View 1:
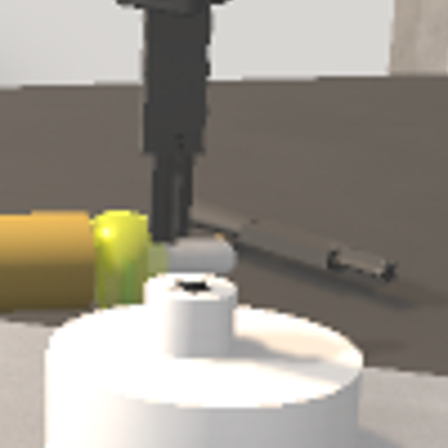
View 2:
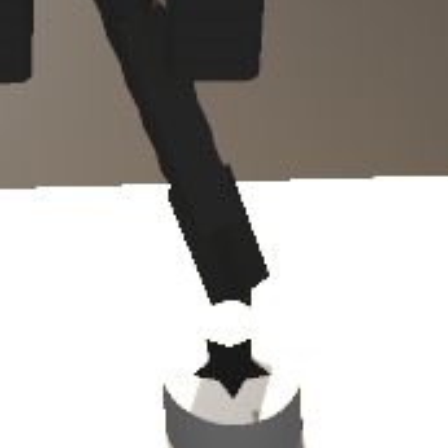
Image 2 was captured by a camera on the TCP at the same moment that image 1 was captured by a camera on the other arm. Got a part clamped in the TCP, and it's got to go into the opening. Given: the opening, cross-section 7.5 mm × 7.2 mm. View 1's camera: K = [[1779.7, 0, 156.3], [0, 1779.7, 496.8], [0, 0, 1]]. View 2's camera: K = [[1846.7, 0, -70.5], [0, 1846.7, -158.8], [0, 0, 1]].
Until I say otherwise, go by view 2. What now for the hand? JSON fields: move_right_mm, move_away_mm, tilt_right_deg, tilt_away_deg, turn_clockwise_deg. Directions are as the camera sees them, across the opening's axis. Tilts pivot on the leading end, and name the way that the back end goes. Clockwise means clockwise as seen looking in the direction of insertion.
{"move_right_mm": -0.8, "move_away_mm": -4.3, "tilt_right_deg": 12, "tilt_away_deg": 3, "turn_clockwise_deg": 22}
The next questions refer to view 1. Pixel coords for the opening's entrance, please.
(191, 286)
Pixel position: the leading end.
(167, 237)
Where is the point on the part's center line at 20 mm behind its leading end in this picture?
(173, 108)
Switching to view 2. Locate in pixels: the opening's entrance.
(230, 365)
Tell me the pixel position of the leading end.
(236, 284)
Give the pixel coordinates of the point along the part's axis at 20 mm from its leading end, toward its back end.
(185, 151)
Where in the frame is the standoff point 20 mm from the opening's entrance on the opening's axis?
(225, 226)
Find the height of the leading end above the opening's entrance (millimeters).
6.7
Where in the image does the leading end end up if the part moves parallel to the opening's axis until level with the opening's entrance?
(237, 328)
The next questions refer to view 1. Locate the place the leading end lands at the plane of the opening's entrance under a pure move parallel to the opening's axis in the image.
(164, 281)
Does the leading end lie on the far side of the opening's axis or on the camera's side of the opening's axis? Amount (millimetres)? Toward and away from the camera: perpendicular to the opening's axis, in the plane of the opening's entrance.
1.9 mm to the far side
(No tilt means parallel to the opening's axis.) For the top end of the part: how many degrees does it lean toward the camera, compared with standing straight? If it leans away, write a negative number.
+12°
